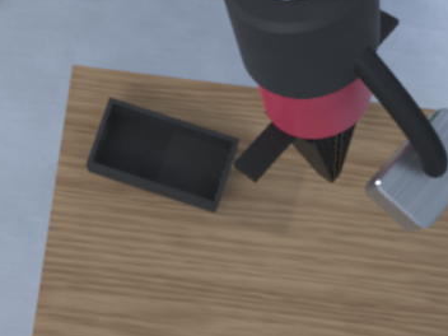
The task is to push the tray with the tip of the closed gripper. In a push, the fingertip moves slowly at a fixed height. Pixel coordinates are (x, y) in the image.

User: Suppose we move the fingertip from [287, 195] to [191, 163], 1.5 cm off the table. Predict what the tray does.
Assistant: It slides along with almost no turn.

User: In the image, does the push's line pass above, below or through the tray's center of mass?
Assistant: Through it

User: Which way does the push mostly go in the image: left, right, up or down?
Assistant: left
